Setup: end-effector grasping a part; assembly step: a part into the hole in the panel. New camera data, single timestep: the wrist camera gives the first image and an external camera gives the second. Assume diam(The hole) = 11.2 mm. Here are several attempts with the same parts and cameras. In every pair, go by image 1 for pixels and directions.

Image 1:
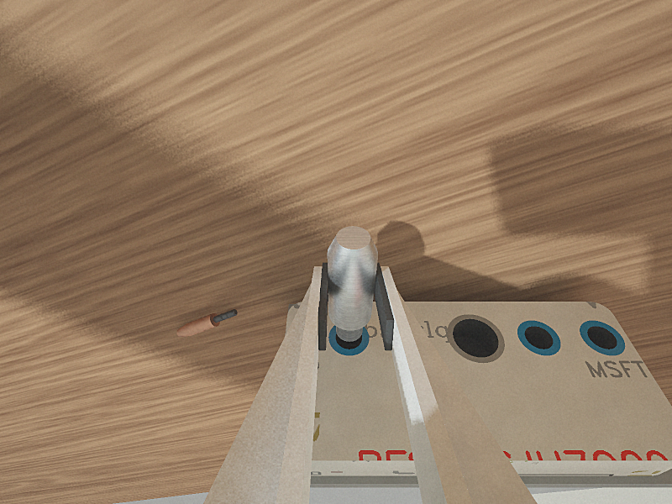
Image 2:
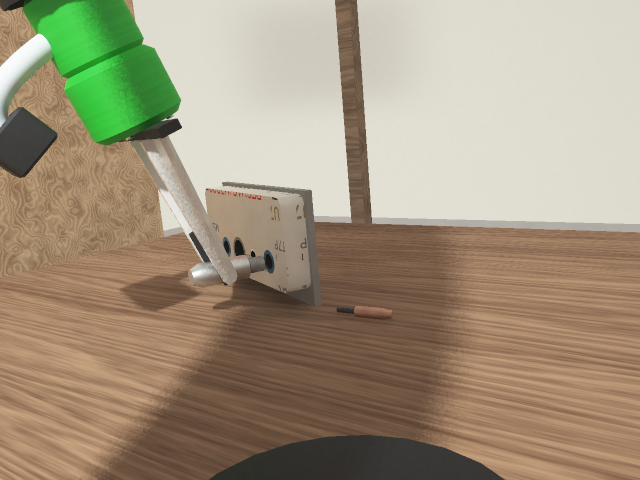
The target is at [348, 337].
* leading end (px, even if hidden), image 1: [349, 332]
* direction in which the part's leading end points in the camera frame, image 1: [0.00, 0.71, 0.71]
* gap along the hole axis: 3.9 mm

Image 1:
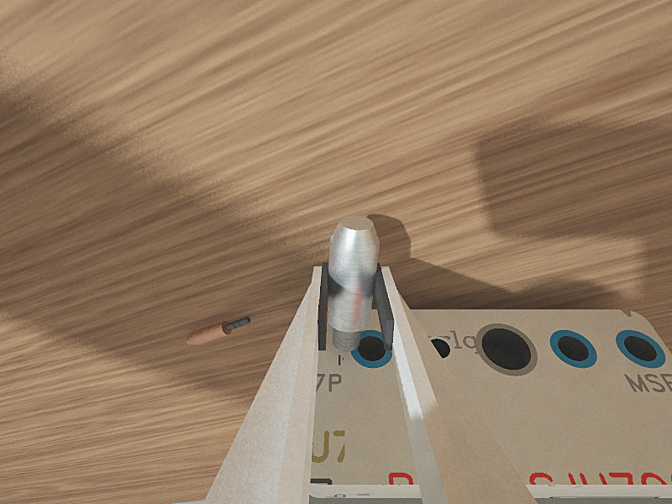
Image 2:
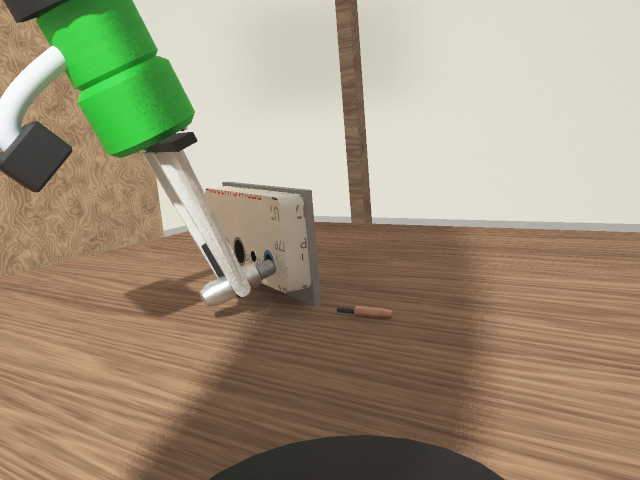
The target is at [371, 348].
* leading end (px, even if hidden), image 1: [345, 344]
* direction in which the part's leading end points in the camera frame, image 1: [-0.05, 0.86, 0.51]
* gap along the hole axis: 1.7 mm
